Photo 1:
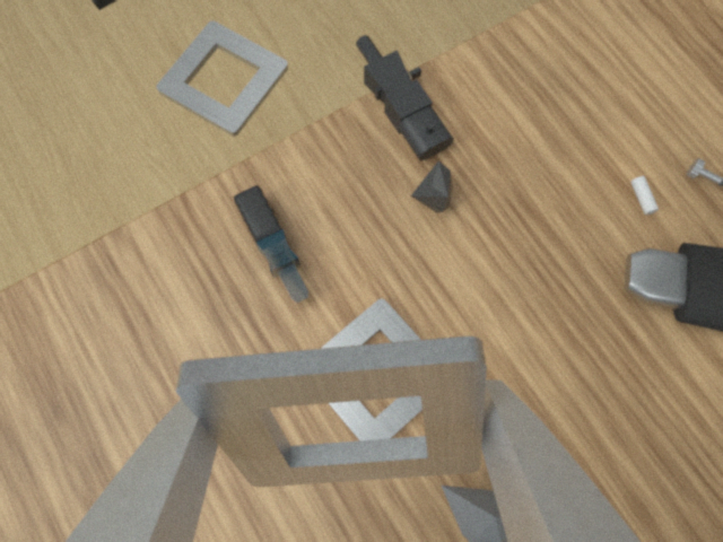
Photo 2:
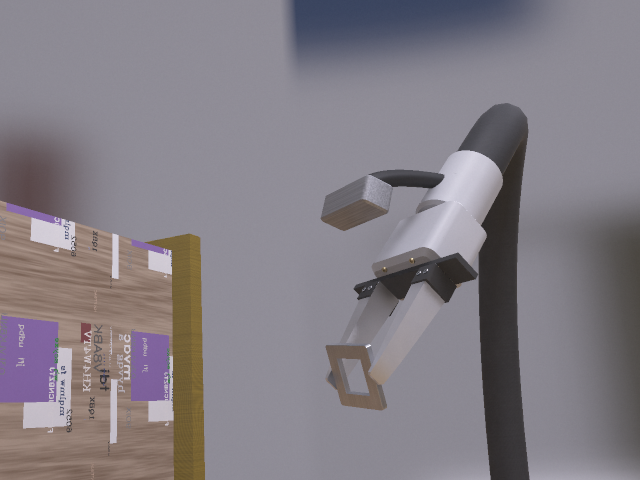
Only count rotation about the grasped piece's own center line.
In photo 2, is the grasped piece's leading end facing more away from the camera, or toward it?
toward

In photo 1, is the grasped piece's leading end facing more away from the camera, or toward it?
away

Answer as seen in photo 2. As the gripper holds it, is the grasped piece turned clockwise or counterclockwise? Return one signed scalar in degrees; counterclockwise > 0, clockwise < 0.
-8
